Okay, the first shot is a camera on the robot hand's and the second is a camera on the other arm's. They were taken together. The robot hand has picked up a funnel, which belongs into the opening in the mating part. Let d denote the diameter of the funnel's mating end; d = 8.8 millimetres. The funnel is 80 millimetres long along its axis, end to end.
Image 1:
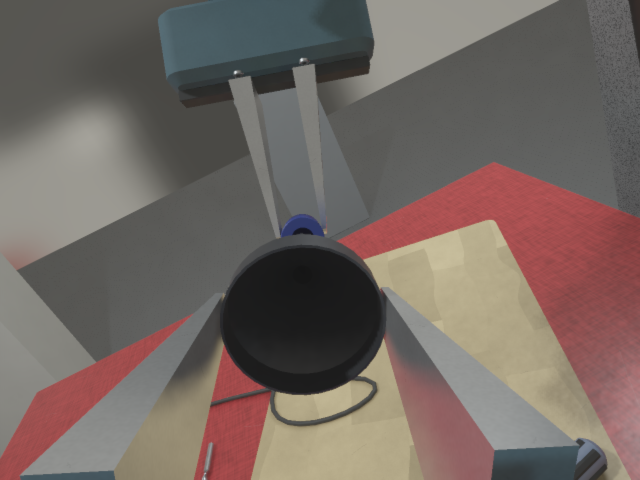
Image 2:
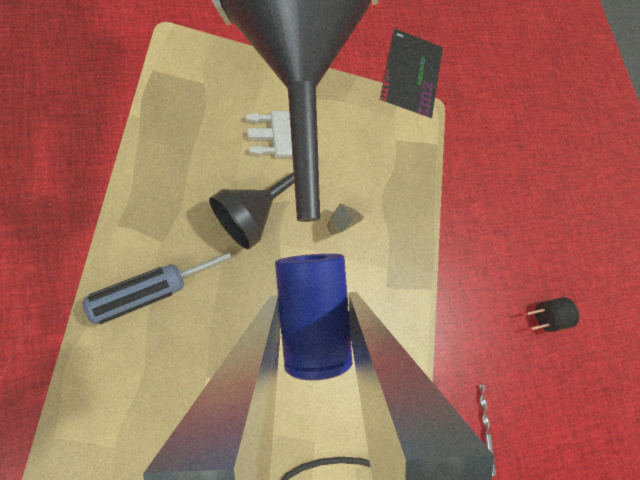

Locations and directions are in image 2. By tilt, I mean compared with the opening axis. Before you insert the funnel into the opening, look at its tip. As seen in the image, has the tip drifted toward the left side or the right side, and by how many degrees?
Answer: The left side, 2 degrees

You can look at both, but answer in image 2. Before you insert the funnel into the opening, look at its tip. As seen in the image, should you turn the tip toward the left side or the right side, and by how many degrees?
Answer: The right side, 2 degrees

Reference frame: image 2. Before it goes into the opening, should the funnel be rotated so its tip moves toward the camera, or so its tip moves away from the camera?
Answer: It should be rotated so its tip moves away from the camera.

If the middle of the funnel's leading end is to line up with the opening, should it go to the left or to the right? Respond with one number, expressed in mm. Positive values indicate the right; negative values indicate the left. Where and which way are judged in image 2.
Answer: -0.6
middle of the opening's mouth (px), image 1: (302, 238)
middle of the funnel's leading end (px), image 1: (301, 241)
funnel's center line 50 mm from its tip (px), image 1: (302, 283)
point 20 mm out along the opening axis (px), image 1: (302, 243)
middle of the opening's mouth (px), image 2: (309, 257)
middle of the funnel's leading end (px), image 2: (308, 219)
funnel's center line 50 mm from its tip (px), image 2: (300, 61)
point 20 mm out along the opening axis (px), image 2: (304, 191)
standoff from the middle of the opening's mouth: 11.4 mm
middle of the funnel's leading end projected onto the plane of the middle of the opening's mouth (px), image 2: (311, 257)
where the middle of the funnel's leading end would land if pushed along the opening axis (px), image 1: (301, 238)

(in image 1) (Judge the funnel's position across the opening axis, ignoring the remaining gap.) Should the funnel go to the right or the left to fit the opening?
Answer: It should go to the right.

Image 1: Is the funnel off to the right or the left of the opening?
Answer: It's off to the left.
